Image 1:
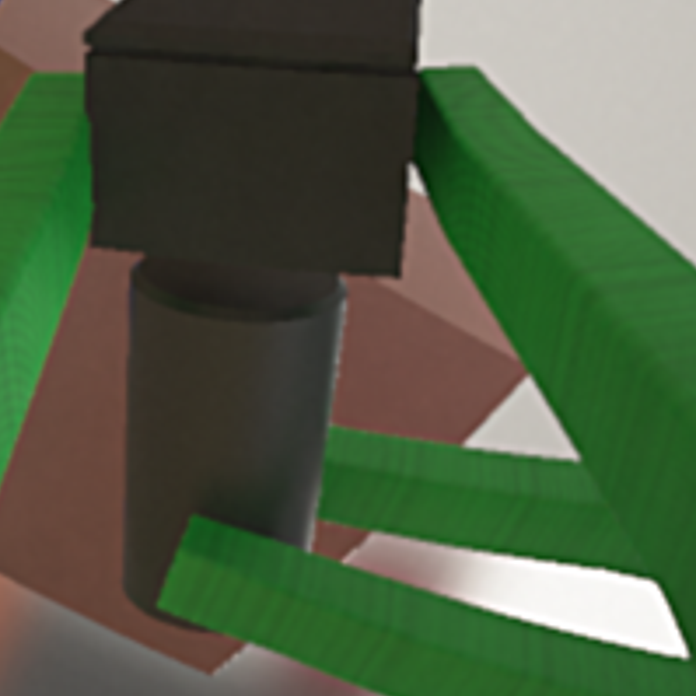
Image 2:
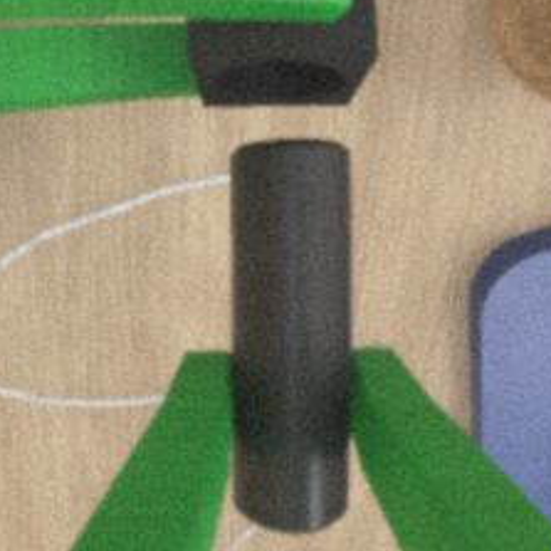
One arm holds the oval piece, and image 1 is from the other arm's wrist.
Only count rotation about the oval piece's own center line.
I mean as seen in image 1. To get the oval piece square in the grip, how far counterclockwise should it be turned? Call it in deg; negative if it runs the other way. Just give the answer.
-5

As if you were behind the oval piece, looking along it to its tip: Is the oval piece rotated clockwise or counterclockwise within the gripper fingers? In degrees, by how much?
Clockwise, 5 degrees
